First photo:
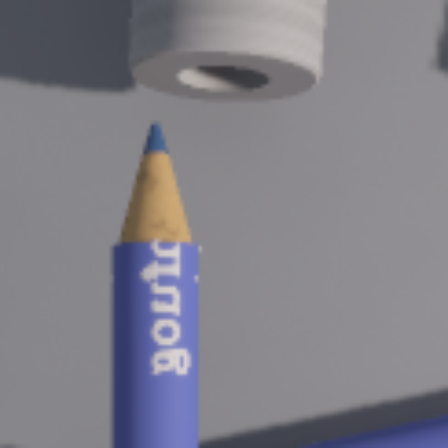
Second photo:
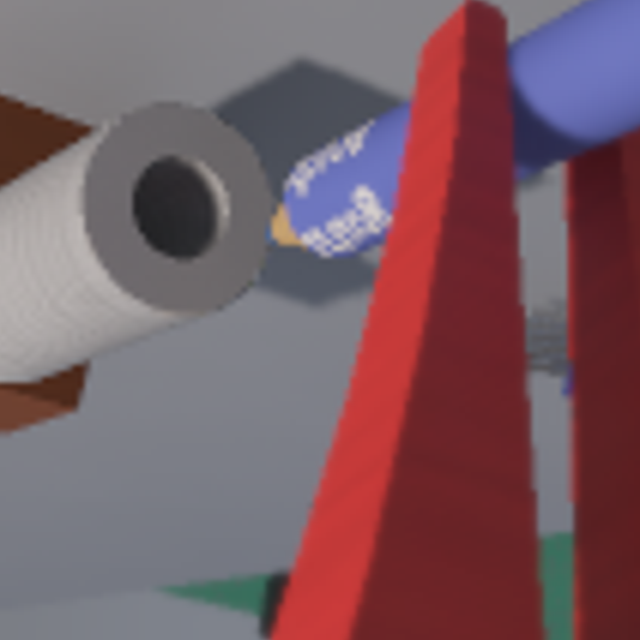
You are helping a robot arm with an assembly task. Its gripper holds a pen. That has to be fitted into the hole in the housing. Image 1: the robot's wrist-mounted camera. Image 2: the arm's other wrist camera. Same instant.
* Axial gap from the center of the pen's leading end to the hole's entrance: 5.8 mm
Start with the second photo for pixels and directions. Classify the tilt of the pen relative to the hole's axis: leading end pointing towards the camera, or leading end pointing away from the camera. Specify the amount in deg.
3° away
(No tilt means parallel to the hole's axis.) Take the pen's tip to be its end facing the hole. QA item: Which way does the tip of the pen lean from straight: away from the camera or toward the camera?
The tip leans 3° away from the camera.
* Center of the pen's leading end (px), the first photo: (155, 124)
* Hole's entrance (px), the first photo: (223, 78)
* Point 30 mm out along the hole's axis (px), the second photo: (338, 129)
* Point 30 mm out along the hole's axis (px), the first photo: (206, 346)
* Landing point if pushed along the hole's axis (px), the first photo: (158, 70)
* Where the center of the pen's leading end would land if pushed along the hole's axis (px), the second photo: (241, 249)
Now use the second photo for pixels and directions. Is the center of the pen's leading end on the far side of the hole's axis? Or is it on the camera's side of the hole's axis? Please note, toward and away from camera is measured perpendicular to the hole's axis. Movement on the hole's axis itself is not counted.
Far side
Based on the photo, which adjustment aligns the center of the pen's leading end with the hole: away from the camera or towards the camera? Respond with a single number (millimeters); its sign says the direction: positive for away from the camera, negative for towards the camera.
-4.3
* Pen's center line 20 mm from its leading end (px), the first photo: (155, 305)
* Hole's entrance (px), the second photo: (180, 206)
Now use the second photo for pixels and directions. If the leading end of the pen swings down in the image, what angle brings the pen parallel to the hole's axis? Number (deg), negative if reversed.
-2
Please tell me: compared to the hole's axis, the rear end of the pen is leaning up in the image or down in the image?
Up
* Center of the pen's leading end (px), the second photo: (269, 236)
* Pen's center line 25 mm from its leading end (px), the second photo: (395, 172)
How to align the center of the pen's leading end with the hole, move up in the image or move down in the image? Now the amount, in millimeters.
6.3 mm up
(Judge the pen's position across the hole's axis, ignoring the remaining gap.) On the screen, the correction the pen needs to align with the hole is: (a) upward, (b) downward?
(a) upward
